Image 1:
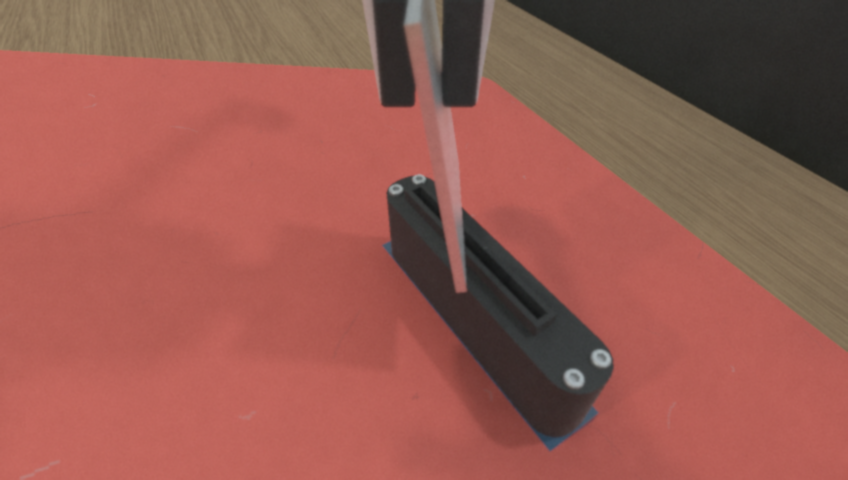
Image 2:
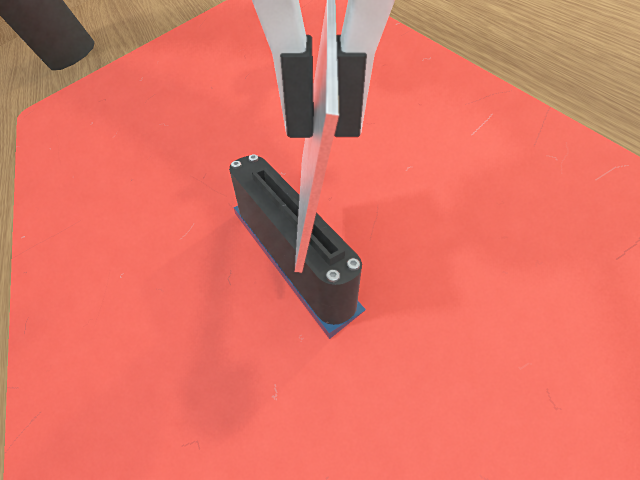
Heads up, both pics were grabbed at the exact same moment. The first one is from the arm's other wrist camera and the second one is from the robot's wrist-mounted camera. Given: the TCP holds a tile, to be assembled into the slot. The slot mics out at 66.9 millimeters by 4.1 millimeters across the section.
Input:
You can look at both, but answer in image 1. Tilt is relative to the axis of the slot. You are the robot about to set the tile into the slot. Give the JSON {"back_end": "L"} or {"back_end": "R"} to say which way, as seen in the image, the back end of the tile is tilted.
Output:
{"back_end": "L"}
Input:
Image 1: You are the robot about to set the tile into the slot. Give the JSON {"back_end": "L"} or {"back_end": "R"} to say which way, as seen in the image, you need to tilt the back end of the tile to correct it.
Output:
{"back_end": "R"}
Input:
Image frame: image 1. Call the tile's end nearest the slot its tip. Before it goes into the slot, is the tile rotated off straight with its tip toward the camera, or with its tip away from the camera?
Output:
It's rotated with its tip toward the camera.
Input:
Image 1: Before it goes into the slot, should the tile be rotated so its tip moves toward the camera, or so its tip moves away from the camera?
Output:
It should be rotated so its tip moves away from the camera.
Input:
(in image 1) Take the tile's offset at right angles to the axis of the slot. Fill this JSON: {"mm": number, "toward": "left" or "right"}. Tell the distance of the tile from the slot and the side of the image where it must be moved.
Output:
{"mm": 5, "toward": "right"}
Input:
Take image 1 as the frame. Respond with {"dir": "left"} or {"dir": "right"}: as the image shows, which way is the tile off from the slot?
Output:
{"dir": "left"}
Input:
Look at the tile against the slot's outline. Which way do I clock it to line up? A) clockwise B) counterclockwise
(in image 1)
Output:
B
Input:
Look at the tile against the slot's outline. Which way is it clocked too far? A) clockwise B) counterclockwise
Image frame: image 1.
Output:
A
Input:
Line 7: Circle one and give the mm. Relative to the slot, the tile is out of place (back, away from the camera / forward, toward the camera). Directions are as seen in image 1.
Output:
Back, away from the camera, 7 mm
